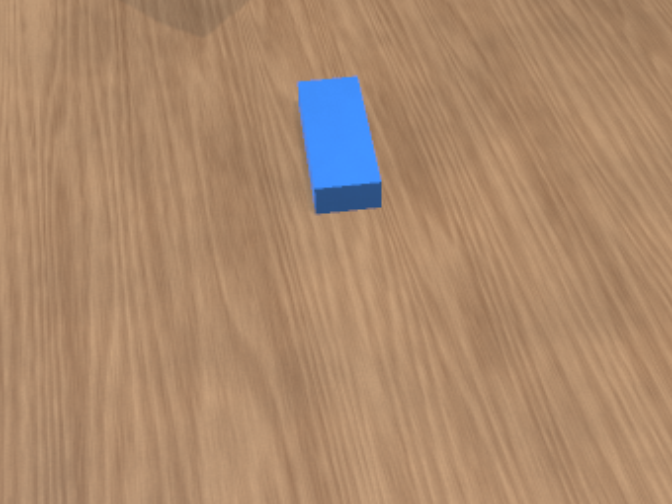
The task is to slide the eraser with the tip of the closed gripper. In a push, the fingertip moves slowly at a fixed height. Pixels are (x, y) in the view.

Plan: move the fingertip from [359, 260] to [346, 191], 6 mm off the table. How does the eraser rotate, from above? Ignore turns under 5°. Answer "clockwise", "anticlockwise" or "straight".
straight
